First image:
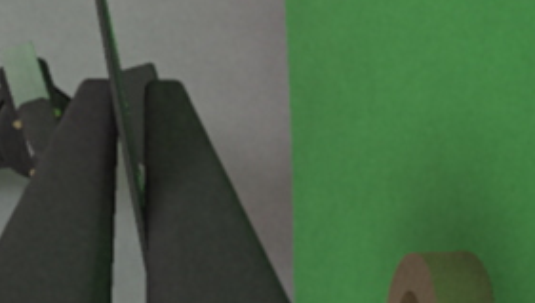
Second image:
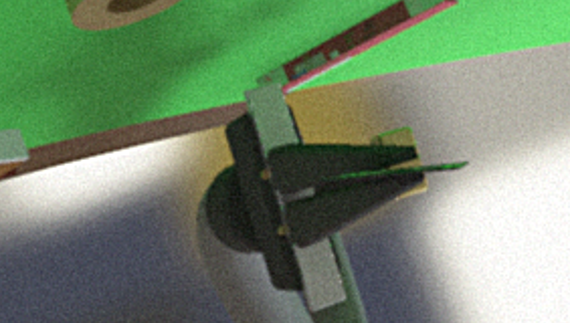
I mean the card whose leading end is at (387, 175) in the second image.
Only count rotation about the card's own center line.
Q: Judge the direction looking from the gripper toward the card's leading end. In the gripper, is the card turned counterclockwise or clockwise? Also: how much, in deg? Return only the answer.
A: 11.2° counterclockwise

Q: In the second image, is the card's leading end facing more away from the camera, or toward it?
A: Toward

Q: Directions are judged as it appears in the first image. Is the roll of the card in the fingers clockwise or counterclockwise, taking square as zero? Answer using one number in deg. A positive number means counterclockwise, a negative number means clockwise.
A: 11.2
